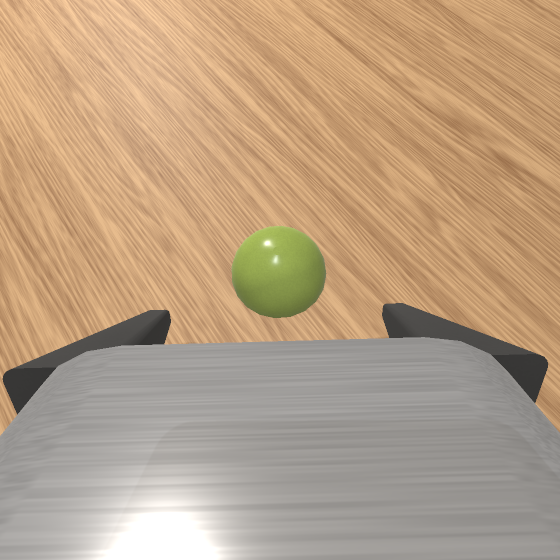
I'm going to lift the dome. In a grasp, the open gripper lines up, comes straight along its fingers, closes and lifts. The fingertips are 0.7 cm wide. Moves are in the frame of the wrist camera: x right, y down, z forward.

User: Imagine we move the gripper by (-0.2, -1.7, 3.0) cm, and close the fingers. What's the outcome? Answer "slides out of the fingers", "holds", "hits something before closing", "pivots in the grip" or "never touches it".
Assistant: slides out of the fingers

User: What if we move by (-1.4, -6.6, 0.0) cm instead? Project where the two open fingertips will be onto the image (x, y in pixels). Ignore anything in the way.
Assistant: (137, 156) and (349, 149)

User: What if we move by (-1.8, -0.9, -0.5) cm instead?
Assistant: (122, 295) and (341, 289)

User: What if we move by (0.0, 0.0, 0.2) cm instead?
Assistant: (171, 316) and (381, 310)

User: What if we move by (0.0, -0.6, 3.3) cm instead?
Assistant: (189, 297) and (364, 292)
